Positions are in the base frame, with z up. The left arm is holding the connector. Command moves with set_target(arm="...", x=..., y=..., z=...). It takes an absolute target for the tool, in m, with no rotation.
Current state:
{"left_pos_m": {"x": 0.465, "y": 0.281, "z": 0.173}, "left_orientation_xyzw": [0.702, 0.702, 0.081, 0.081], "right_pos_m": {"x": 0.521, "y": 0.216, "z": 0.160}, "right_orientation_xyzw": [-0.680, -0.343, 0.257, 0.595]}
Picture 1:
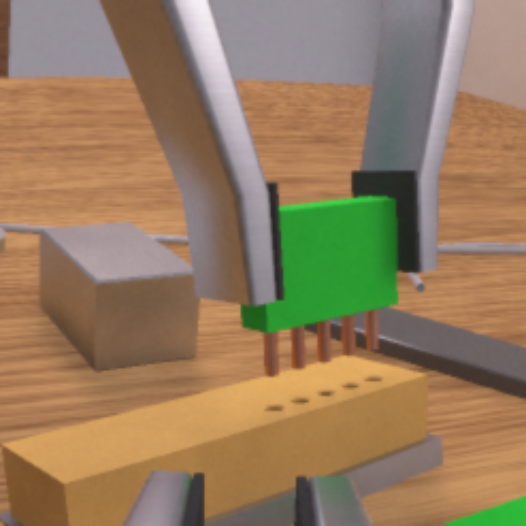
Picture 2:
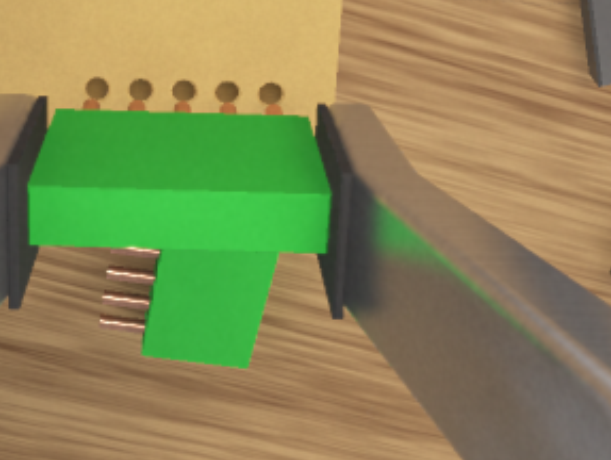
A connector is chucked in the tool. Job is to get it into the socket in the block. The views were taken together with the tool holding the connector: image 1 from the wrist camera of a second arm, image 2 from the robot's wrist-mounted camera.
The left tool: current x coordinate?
0.465 m
